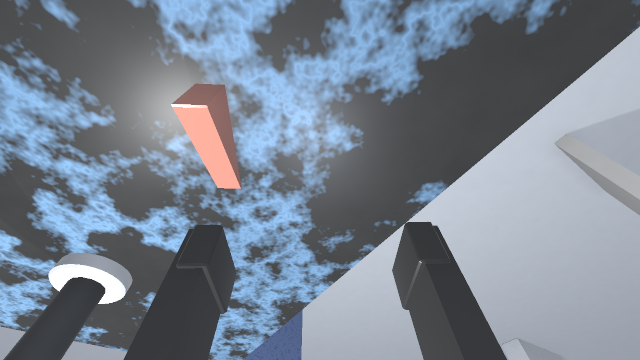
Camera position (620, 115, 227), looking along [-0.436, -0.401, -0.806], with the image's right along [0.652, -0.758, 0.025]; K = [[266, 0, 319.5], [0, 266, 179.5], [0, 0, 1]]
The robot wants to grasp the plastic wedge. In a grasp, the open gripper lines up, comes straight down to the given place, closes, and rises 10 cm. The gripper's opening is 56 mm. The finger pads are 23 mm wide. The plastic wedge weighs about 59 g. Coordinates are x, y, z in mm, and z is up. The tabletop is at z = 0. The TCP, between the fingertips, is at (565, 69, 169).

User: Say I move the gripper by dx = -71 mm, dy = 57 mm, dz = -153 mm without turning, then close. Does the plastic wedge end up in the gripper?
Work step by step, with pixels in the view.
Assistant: Open fingertips: (171, 117) and (239, 116)
Their height above the table: 16 mm
Way in: clear.
The fingers overlap it by 28 mm from their tips.
Width at the pads: 23 mm
Once gripped, the pads press on it head-on.
Weight: about 59 g
Center of mass: (213, 134), 16 mm horizontally from the middle of where it's gripped
The pads can hold that.
Answer: Yes
